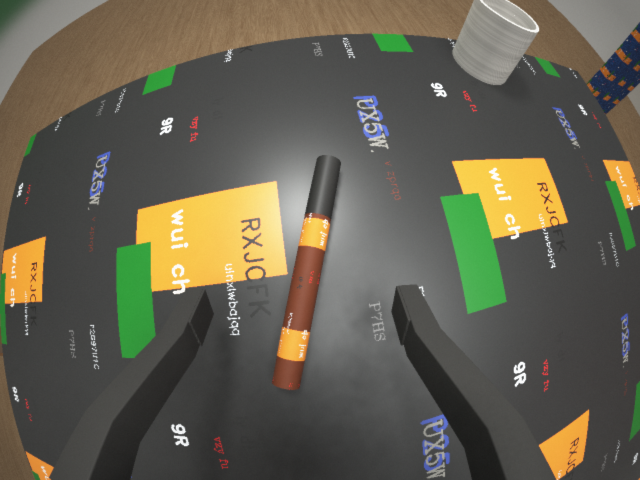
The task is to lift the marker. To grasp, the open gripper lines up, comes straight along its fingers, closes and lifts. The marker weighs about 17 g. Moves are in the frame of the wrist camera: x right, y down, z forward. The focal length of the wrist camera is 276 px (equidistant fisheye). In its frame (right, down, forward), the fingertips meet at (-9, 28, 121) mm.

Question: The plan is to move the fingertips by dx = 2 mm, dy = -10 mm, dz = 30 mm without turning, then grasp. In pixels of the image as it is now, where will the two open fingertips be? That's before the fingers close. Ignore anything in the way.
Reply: (231, 273) and (383, 269)

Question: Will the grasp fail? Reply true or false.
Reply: false
